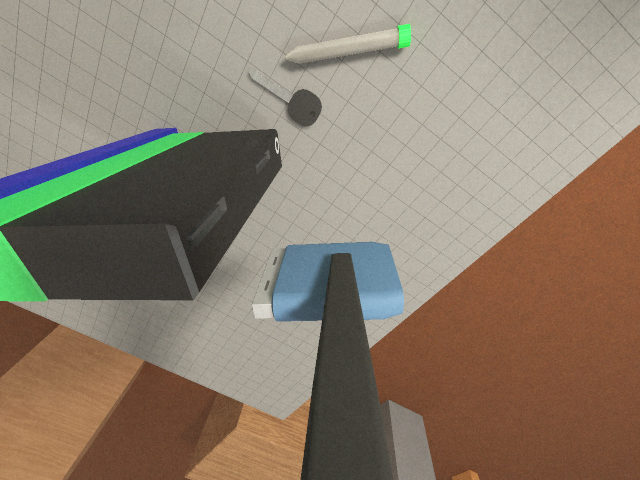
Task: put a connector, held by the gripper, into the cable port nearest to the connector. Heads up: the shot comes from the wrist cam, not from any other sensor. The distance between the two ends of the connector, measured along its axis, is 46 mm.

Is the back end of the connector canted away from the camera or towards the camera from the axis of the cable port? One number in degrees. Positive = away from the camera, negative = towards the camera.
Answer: 1
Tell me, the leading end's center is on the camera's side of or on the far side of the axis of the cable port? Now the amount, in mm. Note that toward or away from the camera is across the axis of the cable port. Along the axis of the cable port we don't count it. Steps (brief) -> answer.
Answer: Leading end at [264, 279], cable port at [209, 220]
Gap along the axis ≈ 21.6 mm
Pushed straight in, it lands at [206, 279]
Its miss has a component of 2.5 px towards the camera
Scale that way ≈ 1.31 px/mm
Offset = 2.5 / 1.31 = 1.9 mm
Answer: 1.9 mm to the camera's side
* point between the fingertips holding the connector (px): [342, 269]
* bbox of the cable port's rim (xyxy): [185, 195, 227, 252]
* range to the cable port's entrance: 11.7 cm
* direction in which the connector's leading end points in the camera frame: [-1.00, 0.04, 0.08]
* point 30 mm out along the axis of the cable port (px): [288, 218]
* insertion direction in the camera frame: [-0.99, 0.02, 0.10]
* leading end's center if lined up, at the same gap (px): [265, 219]
